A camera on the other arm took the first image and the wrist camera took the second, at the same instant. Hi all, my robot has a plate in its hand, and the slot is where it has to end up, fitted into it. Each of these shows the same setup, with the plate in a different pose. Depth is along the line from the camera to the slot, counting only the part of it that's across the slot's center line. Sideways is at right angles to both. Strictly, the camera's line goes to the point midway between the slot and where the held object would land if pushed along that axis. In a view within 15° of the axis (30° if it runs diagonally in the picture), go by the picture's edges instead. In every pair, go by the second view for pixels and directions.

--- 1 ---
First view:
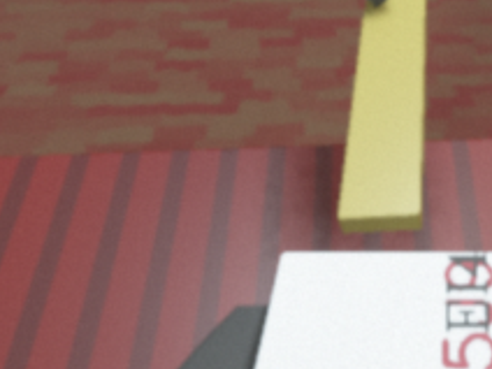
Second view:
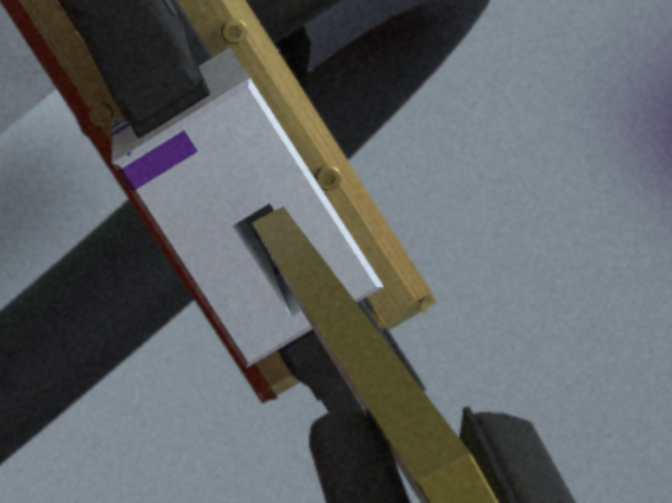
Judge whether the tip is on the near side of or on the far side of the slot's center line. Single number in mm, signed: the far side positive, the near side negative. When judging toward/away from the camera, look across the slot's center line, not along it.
-3.0

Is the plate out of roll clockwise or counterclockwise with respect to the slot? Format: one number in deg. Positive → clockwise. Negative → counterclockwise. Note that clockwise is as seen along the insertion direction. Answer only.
3
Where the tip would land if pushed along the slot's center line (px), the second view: x=283, y=238

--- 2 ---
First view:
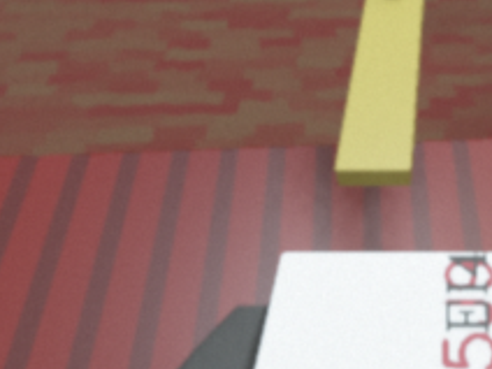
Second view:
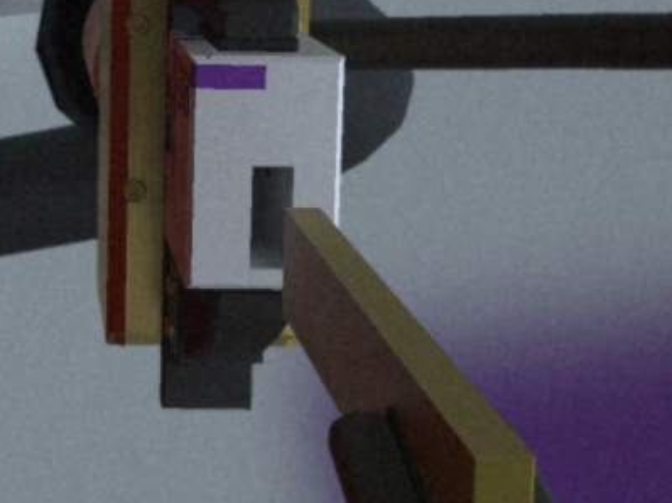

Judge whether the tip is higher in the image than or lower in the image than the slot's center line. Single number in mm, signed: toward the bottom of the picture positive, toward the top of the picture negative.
0.0

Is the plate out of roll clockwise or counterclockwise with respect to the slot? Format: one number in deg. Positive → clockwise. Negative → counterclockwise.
0
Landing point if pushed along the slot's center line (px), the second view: x=271, y=218

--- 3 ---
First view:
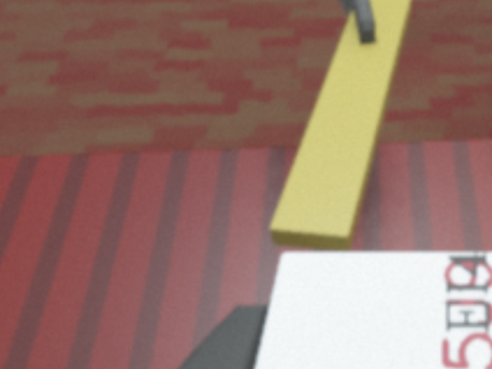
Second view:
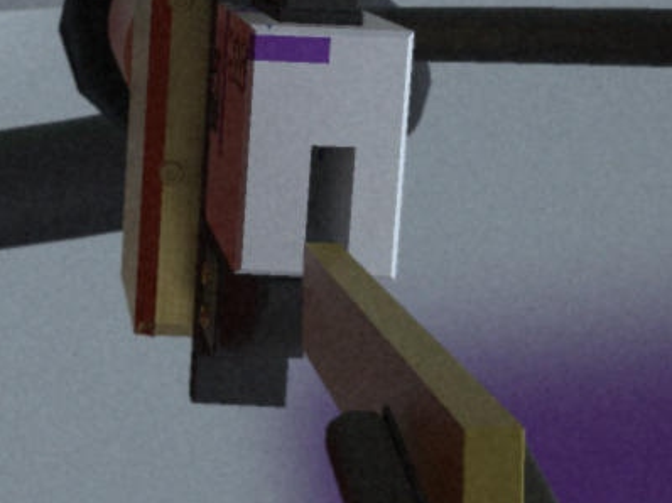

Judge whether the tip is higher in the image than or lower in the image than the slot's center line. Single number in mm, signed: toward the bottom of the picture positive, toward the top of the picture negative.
11.1

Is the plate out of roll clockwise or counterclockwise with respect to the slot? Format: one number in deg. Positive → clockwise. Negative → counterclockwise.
-2
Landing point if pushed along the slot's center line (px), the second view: x=305, y=273

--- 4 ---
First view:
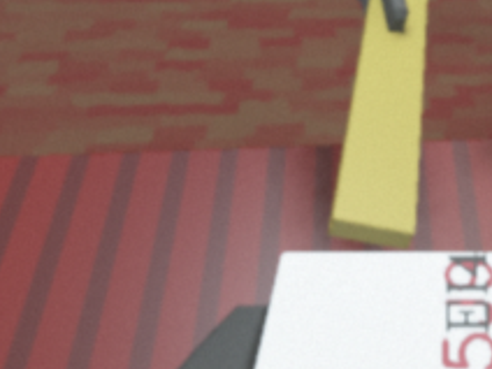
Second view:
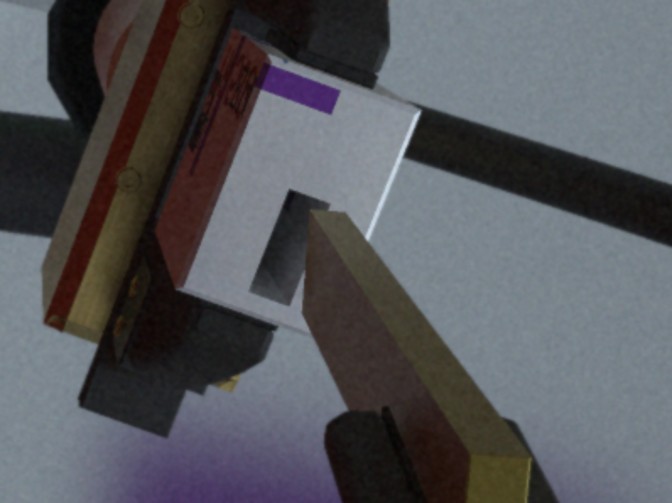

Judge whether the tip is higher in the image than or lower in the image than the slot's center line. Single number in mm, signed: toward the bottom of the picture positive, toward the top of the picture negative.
-0.2

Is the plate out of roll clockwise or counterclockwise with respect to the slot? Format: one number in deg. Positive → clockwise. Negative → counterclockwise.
-17
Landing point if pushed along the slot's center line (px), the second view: x=311, y=246
